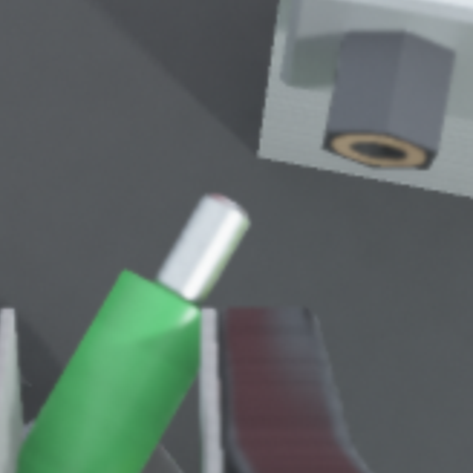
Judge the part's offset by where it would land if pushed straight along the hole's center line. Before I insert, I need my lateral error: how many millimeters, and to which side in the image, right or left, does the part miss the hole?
13.8 mm, left

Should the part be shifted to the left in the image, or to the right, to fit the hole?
It should be shifted to the right.

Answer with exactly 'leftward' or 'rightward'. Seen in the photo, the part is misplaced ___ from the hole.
leftward

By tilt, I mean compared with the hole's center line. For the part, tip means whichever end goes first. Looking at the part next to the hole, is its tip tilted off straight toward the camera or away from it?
Its tip is tilted off toward the camera.

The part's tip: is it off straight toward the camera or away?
Toward, by 6°.

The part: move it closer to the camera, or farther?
Farther

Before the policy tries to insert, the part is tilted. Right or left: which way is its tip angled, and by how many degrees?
Right, 19 degrees

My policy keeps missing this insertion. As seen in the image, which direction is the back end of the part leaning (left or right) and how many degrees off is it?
Left, 19 degrees

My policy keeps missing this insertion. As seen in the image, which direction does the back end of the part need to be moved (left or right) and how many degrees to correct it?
Right, 19 degrees
